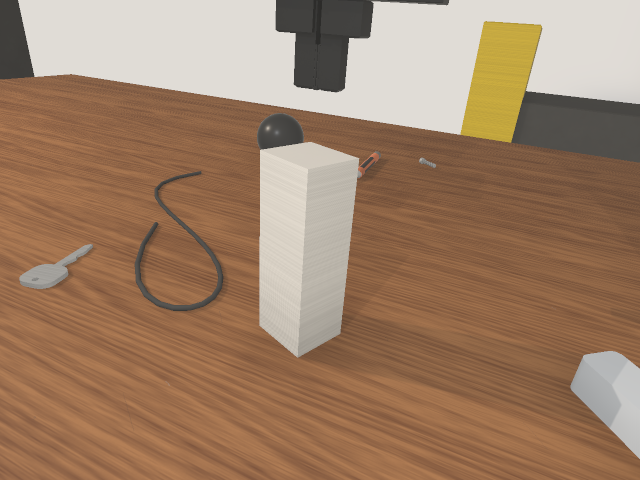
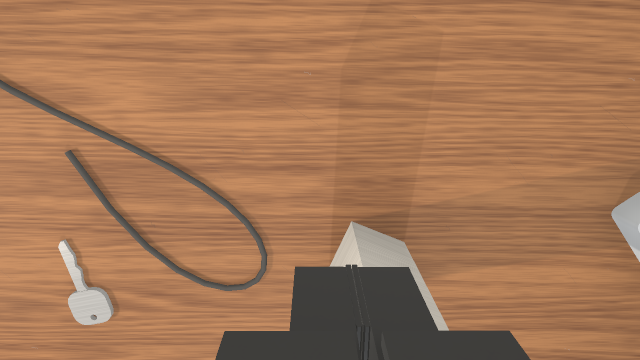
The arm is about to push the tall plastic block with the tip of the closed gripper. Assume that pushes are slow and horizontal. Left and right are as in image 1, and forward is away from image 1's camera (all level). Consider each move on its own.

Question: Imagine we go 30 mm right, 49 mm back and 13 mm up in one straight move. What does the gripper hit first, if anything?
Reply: Nothing

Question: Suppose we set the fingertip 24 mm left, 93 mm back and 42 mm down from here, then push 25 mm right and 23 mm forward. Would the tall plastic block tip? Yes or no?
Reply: Yes

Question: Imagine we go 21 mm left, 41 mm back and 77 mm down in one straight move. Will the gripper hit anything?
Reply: Yes.
